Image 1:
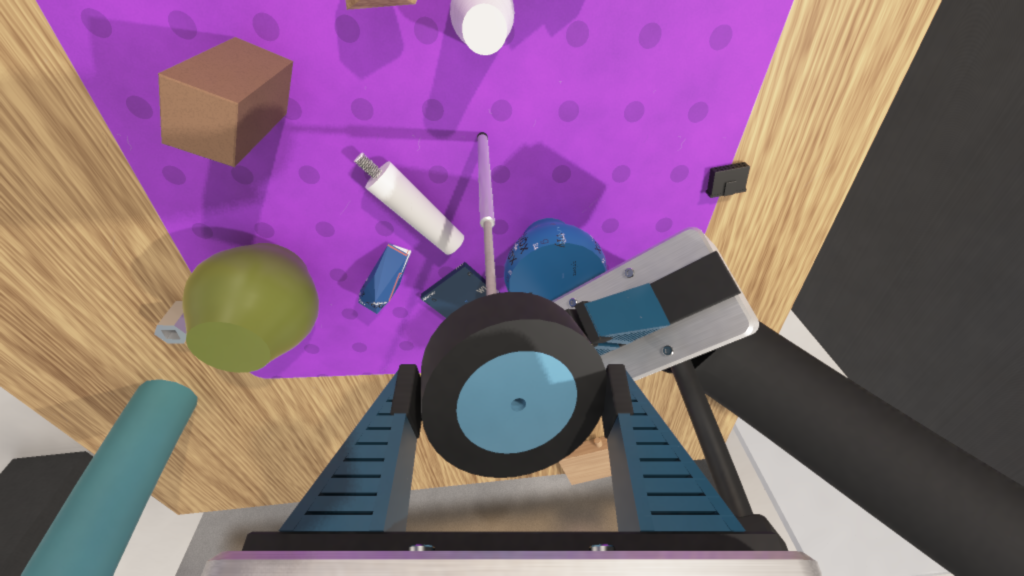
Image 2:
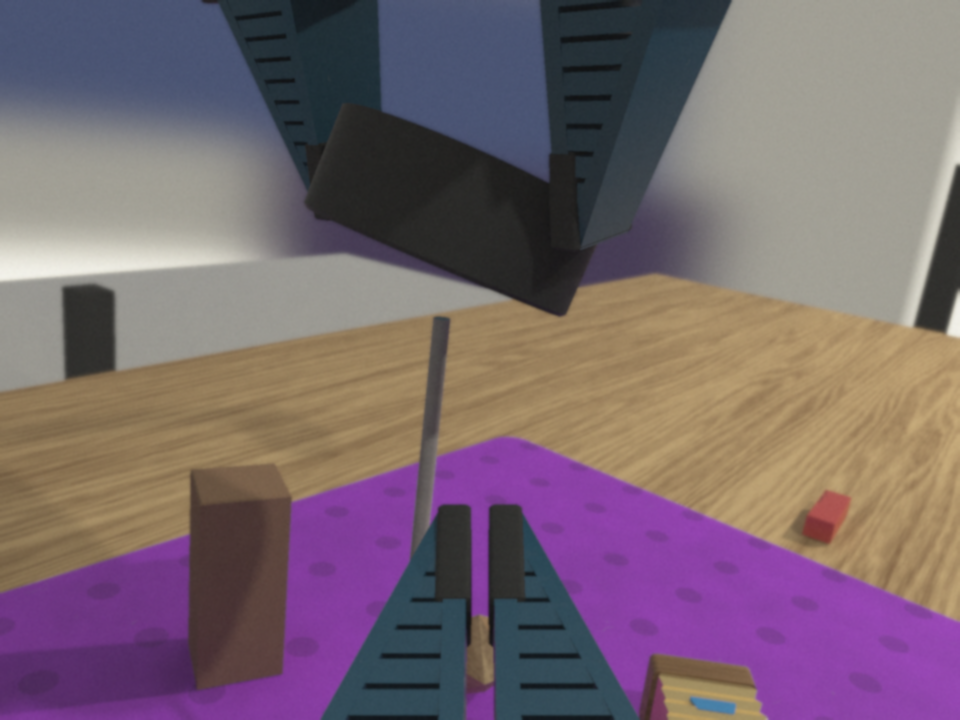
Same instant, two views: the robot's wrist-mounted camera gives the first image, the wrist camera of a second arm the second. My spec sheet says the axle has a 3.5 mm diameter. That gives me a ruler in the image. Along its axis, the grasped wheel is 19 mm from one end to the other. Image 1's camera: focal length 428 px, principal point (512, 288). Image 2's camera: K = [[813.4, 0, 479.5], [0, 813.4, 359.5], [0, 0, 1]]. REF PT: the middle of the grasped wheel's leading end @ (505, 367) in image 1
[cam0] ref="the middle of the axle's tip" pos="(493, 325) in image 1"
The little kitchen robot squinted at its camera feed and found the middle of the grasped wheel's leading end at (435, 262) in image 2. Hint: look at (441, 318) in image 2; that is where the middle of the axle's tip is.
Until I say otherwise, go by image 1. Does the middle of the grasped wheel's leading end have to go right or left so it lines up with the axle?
left
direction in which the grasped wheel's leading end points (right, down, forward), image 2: [-0.39, 0.91, 0.11]
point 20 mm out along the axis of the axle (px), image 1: (496, 374)
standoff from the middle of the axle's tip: 12.1 mm
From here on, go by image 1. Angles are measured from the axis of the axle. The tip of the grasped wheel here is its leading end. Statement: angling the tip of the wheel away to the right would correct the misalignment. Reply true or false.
true
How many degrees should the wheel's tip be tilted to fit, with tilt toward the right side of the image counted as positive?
8°
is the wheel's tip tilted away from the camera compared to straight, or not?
yes
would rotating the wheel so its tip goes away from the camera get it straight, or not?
no
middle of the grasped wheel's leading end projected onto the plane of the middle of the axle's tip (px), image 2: (429, 325)
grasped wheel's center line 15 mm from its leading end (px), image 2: (467, 187)
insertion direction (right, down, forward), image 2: [-0.11, 0.96, 0.27]
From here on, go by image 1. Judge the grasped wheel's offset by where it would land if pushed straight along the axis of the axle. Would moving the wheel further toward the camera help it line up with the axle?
Yes
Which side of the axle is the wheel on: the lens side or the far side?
the far side
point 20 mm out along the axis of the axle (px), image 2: (452, 217)
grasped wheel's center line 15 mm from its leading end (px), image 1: (515, 396)
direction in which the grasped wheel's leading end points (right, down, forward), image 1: [-0.20, -0.37, 0.91]
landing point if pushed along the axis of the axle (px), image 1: (503, 339)
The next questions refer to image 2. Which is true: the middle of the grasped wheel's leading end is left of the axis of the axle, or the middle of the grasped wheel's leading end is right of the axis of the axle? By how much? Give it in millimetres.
left, 2.2 mm
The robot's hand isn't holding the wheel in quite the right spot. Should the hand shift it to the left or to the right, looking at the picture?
It should shift it to the right.
